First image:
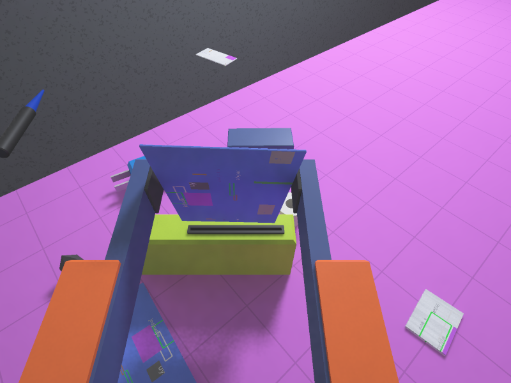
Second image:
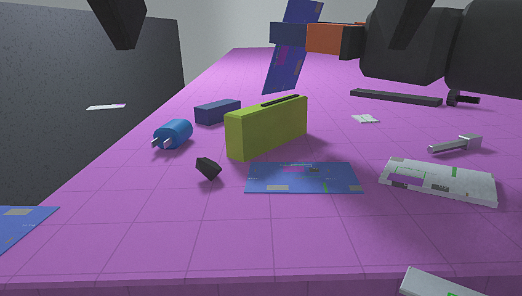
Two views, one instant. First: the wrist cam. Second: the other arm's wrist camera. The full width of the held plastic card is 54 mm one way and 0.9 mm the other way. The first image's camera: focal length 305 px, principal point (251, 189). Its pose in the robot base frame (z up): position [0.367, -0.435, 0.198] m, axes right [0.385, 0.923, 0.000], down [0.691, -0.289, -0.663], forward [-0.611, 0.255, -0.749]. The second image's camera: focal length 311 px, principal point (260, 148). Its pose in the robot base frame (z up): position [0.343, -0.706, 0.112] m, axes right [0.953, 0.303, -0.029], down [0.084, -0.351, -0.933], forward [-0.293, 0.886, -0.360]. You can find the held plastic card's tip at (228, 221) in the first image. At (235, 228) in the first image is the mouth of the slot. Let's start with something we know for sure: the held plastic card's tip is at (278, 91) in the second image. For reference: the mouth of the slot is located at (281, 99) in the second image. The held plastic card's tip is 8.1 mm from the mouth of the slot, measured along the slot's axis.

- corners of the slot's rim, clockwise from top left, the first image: (191, 227), (280, 227), (281, 230), (190, 230)
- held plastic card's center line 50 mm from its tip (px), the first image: (226, 189)
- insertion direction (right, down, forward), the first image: [0.00, 0.66, 0.75]
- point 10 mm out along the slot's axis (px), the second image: (281, 89)
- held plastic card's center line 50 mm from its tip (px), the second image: (294, 41)
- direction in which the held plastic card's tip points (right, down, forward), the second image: [-0.26, 0.82, 0.51]
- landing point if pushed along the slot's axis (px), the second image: (278, 100)
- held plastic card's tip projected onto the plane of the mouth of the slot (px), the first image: (229, 229)

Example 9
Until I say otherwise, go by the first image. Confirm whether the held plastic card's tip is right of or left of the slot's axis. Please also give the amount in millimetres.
left, 4 mm

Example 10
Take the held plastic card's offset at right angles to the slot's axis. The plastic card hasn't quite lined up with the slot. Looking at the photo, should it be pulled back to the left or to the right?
It should be pulled back to the right.

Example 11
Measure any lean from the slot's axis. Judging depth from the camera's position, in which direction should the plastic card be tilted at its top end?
Away from the camera's position

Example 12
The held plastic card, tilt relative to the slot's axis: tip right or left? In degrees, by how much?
left, 1°

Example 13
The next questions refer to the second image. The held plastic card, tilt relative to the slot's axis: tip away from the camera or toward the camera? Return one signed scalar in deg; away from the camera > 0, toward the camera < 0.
10

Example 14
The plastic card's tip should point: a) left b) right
b
